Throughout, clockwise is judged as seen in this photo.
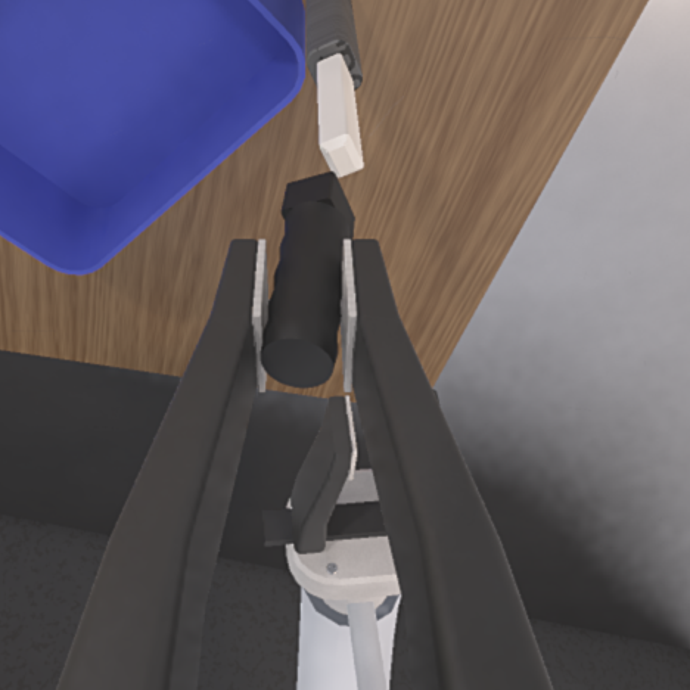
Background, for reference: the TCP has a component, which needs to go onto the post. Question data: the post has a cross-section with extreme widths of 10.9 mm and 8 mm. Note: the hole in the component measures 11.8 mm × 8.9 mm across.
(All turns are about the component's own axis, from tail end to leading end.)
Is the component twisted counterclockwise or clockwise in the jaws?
counterclockwise
